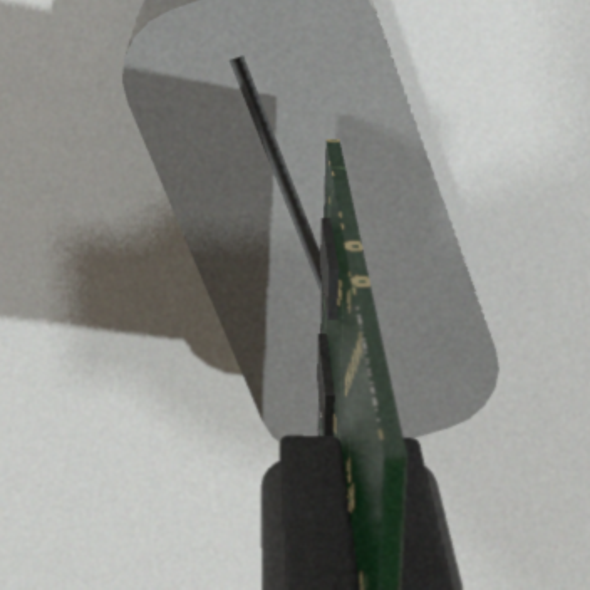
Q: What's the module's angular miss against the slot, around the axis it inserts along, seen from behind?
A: 20.8 degrees clockwise
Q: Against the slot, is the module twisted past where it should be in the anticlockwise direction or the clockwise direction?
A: clockwise
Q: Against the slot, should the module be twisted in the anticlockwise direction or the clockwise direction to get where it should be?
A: anticlockwise
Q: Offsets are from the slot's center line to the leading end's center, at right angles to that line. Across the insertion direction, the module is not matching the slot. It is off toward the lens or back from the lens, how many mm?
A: Back from the lens, 7.6 mm.
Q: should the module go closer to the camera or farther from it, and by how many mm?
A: closer to the camera, 7.6 mm
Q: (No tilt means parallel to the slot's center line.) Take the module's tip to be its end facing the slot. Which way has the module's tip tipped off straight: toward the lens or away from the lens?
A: Away from the lens, by 2.2°.
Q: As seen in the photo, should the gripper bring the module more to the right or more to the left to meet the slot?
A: It should bring it more to the left.
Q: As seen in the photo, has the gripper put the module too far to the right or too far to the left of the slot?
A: It has put it too far to the right.
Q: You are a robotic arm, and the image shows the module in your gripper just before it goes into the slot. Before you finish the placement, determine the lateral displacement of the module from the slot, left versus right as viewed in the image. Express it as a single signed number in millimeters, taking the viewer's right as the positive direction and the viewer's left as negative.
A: +2.1 mm
